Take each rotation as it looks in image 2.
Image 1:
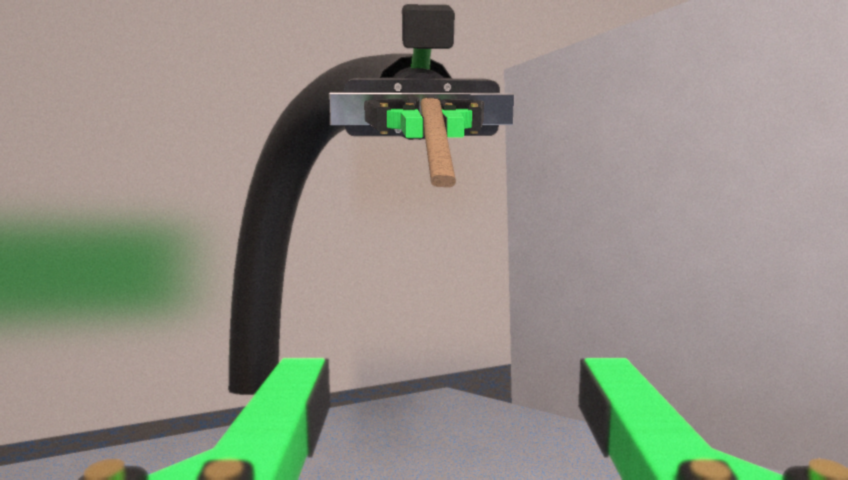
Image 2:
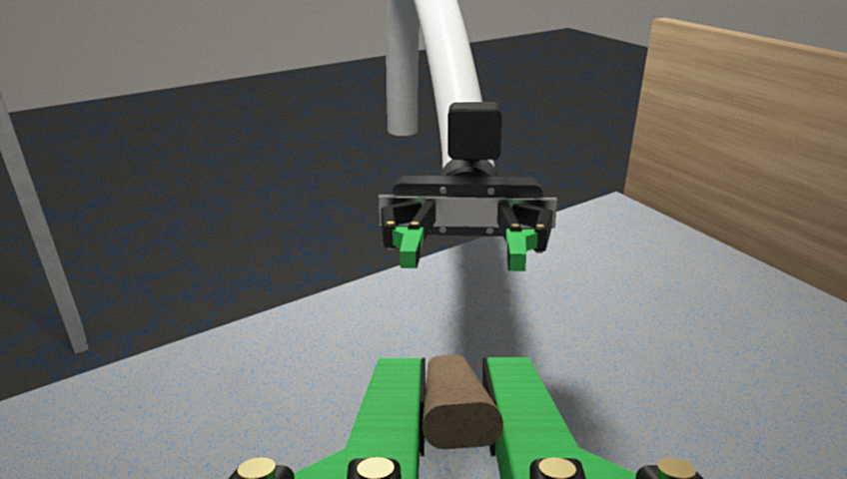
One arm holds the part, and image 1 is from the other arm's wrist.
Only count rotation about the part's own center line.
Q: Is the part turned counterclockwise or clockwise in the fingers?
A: Counterclockwise
